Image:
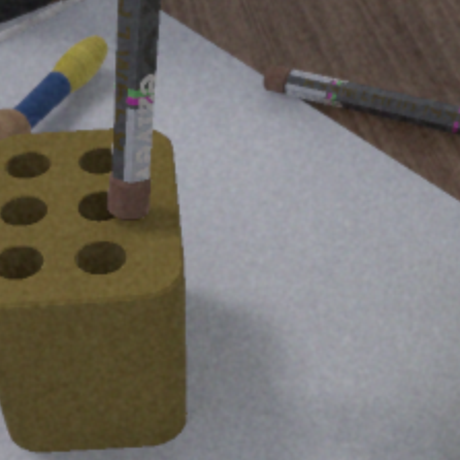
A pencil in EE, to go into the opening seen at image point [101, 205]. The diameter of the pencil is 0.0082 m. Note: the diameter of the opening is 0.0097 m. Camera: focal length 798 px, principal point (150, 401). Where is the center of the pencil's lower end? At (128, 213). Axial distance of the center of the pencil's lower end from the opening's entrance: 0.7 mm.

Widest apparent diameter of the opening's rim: 47 px
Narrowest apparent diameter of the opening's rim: 29 px
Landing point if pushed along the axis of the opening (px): (128, 216)
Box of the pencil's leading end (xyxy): [113, 206, 143, 221]
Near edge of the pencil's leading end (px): (129, 221)

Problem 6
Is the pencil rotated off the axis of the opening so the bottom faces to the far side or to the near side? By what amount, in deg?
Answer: Near side, 9°

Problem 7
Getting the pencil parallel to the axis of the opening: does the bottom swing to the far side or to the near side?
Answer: Far side

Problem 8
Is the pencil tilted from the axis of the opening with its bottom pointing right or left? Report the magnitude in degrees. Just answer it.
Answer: Left, 7°

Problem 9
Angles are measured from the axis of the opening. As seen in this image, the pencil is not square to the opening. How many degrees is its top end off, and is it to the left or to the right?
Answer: 7 degrees, to the right

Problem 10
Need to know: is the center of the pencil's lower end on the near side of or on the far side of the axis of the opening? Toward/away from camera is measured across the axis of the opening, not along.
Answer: Near side

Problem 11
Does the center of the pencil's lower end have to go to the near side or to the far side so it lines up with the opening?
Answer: Far side
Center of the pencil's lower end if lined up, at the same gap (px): (101, 202)
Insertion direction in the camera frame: [0.04, 0.63, 0.77]
